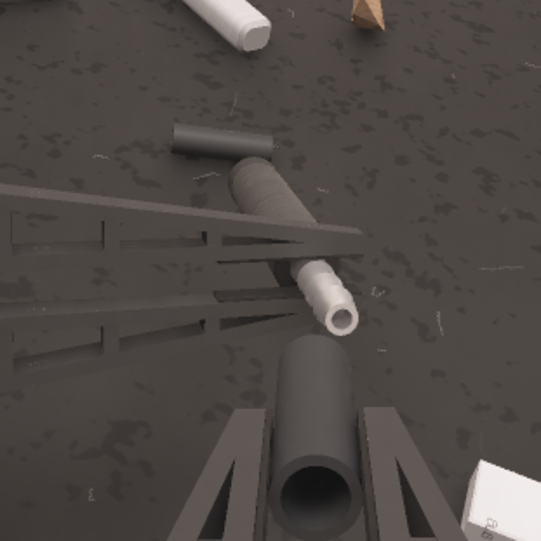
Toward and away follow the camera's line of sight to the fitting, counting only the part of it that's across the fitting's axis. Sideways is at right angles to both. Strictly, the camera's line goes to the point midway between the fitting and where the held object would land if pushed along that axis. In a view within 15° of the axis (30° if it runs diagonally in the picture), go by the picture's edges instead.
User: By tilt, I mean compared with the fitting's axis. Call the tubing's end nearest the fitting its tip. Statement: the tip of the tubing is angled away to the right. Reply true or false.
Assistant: true
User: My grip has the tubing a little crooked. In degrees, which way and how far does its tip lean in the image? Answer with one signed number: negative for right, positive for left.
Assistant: -10.1°
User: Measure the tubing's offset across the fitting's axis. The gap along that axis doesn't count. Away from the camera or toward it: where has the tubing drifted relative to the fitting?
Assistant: Toward it
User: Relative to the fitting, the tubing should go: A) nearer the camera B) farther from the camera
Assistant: B
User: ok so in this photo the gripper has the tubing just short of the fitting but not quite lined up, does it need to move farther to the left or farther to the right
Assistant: farther to the right
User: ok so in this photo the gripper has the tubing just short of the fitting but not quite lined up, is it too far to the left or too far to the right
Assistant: too far to the left
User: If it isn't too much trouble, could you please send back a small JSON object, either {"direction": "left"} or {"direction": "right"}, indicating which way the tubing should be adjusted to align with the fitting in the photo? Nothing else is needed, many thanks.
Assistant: {"direction": "right"}
